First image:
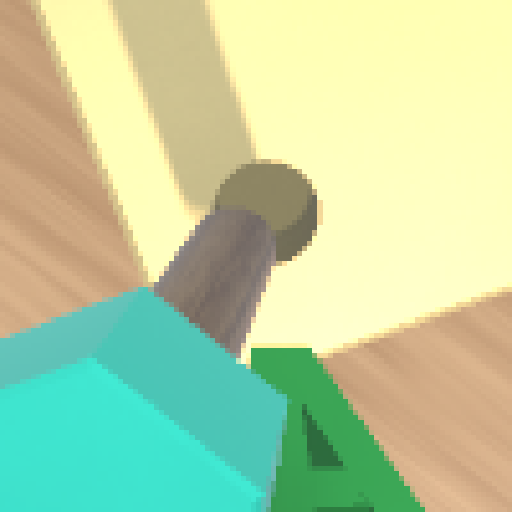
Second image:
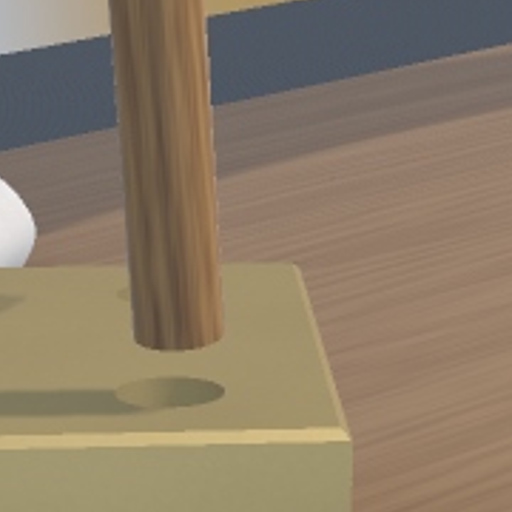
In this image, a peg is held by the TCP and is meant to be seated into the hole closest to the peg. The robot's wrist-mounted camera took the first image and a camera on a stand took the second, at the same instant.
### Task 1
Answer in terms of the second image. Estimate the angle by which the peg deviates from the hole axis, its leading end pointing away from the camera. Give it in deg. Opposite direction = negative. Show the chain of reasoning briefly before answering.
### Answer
If it were straight, the peg would be seen about 75° from end-on
It's seen about 69° from end-on
Its tail end leans 75 - 69 = 6° towards the camera, so its leading end points away from the camera
Final answer: +6
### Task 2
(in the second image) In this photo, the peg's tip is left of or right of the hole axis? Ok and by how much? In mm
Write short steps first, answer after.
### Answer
Leading end at [179, 334], hole at [169, 391]
Gap along the axis ≈ 7.9 mm
Pushed straight in, it lands at [180, 403]
Its miss has a component of 10.5 px right
Scale that way ≈ 8.96 px/mm
Offset = 10.5 / 8.96 = 1.2 mm
Final answer: Right, 1.2 mm
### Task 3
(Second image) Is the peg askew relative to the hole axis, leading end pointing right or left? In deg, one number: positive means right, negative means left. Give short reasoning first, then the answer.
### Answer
Leading end at [179, 334]
30 mm back along its center line: [161, 68]
If it were straight, that would be at [174, 62]
The difference has a component of 13.2 px left
At about 9.47 px/mm, that's 13.2 / 9.47 = 1.4 mm
Its tail end leans asin(1.4 / 30) = 3° that way, so its leading end points right
Final answer: +3
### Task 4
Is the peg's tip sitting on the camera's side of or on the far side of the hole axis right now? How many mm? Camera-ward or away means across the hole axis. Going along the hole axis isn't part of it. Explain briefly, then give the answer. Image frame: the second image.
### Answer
Leading end at [179, 334], hole at [169, 391]
Gap along the axis ≈ 7.9 mm
Pushed straight in, it lands at [180, 403]
Its miss has a component of 11.6 px towards the camera
Scale that way ≈ 2.5 px/mm
Offset = 11.6 / 2.5 = 4.6 mm
Final answer: Camera's side, 4.6 mm
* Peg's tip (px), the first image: [232, 250]
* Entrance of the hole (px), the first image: [266, 213]
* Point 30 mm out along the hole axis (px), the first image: [275, 271]
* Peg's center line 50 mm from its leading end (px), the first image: [163, 378]
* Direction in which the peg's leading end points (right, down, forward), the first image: [0.16, -0.27, 0.95]
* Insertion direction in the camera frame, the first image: [0.05, -0.28, 0.96]
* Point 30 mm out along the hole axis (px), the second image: [164, 128]
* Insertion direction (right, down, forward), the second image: [0.00, 0.96, 0.28]
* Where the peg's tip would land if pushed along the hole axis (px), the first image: [232, 236]
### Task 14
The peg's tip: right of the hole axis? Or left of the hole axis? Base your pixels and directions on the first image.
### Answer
Left
